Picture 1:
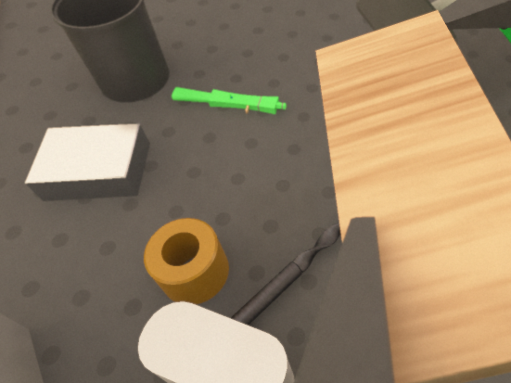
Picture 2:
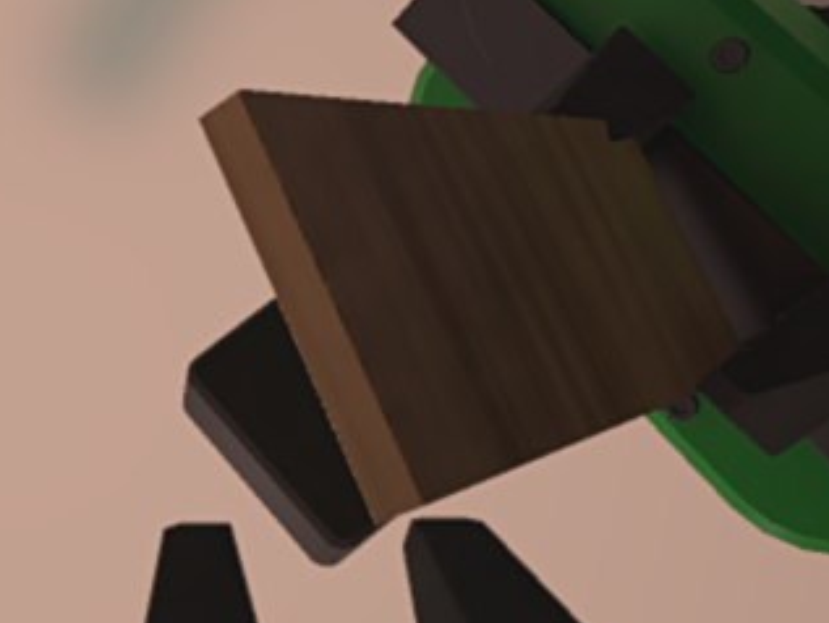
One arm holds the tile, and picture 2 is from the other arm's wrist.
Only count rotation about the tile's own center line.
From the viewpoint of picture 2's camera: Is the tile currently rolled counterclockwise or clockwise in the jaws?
Clockwise
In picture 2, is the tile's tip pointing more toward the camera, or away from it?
Toward
